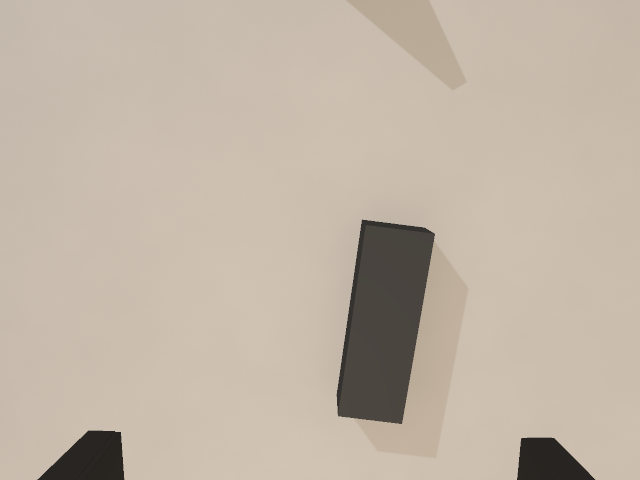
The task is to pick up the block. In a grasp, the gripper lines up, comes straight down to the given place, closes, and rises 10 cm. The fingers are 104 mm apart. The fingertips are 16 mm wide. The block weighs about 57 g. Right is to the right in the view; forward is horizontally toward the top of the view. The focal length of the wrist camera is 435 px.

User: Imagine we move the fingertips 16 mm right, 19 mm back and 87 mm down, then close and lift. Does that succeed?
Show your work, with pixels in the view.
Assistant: Open fingertips: (244, 371) and (467, 374)
Their height above the table: 27 mm
Way in: clear.
Between the pads: nothing. They close 6 mm short of it.
Answer: No.
